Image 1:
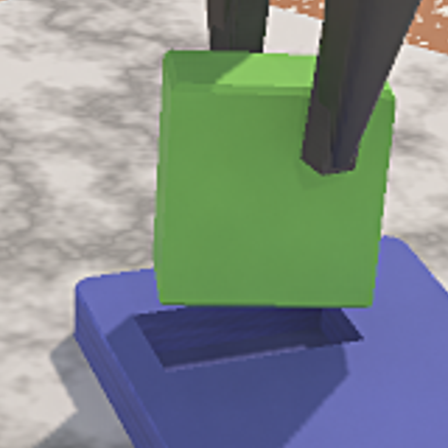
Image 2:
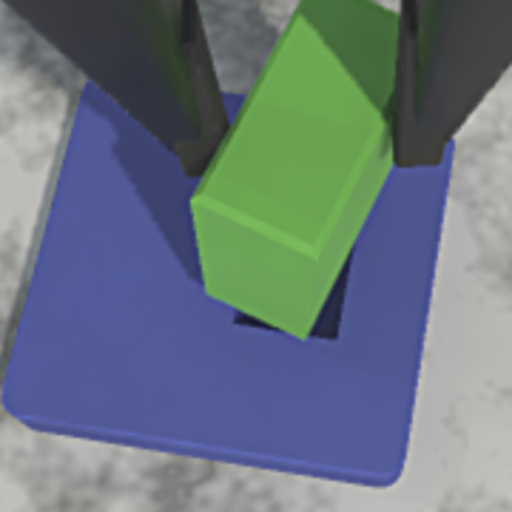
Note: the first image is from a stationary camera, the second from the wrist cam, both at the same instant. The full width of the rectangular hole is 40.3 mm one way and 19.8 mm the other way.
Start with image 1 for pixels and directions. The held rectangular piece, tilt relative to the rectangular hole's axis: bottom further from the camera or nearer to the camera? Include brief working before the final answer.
Bottom at (260, 286)
30 mm back along its center line: (272, 139)
If it were straight, that would be at (272, 146)
The difference has a component of 7.3 px further from the camera
At about 2.54 px/mm, that's 7.3 / 2.54 = 2.9 mm
Its rear end leans asin(2.9 / 30) = 6° that way, so its bottom points nearer to the camera
Final answer: Nearer
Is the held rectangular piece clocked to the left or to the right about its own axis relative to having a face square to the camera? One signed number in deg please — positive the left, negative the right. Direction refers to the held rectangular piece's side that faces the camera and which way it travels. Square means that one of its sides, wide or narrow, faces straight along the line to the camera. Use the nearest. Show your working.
Across its bottom, its midline runs from (161, 284) to (357, 288)
Square to the camera, that would run from (162, 278) to (358, 295)
So it's rolled about 9° to the right
Final answer: -9
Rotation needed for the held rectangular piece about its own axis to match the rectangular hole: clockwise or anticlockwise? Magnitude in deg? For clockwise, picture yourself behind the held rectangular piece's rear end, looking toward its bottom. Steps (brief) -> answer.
Across its bottom, its midline runs from (161, 284) to (357, 288)
Matched to the rectangular hole, that would run from (167, 296) to (349, 276)
So it's rolled about 15° clockwise
Final answer: 15° anticlockwise
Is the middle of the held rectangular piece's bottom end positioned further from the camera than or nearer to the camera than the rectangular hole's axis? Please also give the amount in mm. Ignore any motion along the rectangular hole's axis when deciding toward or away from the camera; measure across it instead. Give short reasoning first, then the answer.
Image 1: bottom at (260, 286), rectangular hole at (248, 327)
Image 2: bottom at (303, 225), rectangular hole at (303, 233)
Let g be the gap along the axis, d the offset away from image 1's camera, and s the offset to the right in image 1
s ≈ 1.6 mm
In image 1 it looks 7.9 mm out along the axis: 0.84 g + 0.55 d = 7.9
In image 2 it looks 1.5 mm out along the axis: 0.42 g - 0.57 d - 0.7 s = 1.5
Solving: g = 8.4 mm, d = 1.6 mm
Final answer: 1.6 mm further
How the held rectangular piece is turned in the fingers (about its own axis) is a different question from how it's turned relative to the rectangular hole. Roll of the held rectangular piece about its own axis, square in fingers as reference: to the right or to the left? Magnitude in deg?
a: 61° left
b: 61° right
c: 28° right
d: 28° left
d
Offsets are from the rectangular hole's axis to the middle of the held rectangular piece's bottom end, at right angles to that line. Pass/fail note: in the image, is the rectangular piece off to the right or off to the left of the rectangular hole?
Off to the right
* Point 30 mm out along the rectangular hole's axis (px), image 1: (259, 190)
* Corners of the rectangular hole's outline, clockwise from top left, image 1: (132, 315), (324, 286), (364, 339), (166, 371)
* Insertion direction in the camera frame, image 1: [-0.08, 0.82, 0.56]
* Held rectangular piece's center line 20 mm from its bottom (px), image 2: (308, 178)
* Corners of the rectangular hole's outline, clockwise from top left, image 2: (272, 133), (371, 148), (337, 340), (232, 323)
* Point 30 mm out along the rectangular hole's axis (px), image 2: (296, 156)
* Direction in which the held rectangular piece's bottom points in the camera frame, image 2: [-0.08, 0.21, 0.97]
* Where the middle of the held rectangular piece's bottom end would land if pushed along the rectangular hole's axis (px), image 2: (305, 244)
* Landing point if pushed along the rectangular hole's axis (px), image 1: (257, 324)
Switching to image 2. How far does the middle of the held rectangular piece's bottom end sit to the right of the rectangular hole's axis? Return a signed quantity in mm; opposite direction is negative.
0.2
